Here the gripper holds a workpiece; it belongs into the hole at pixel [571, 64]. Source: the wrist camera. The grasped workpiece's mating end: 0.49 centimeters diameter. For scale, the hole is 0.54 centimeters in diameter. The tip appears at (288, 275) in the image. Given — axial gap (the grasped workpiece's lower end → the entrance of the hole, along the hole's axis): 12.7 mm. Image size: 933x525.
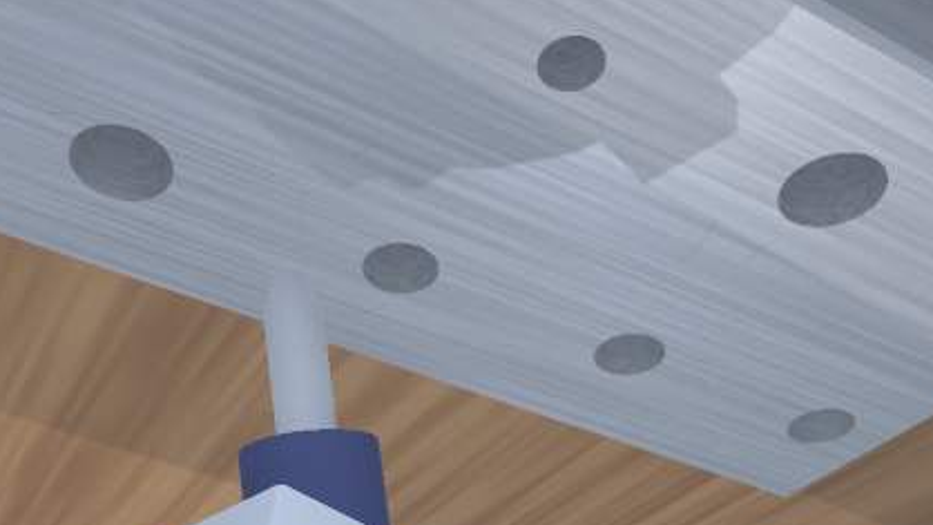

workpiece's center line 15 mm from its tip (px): (308, 449)

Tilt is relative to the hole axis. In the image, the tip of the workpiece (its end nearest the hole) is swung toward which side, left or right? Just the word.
left

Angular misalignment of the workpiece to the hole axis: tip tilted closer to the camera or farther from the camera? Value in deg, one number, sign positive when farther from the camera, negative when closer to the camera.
-17.2

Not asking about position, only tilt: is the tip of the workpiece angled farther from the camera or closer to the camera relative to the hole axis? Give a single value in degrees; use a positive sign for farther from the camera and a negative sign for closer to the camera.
-17.2

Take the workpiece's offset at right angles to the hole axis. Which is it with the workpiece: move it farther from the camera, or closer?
Move it closer to the camera, 10.9 mm.

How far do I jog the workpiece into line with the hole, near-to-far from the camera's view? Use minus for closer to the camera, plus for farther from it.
-10.9 mm
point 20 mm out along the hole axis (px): (585, 258)
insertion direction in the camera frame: [0.04, -0.87, 0.50]
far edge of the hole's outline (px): (567, 91)
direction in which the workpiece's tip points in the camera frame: [-0.13, -0.97, 0.22]
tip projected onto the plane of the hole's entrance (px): (299, 163)
